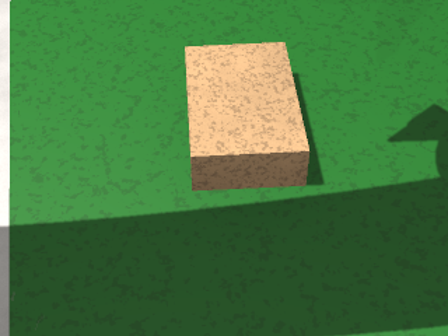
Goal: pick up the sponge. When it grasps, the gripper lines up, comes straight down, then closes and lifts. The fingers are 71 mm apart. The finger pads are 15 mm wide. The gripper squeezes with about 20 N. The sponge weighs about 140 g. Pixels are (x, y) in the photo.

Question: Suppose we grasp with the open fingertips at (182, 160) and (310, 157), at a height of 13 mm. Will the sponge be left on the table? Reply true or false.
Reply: false
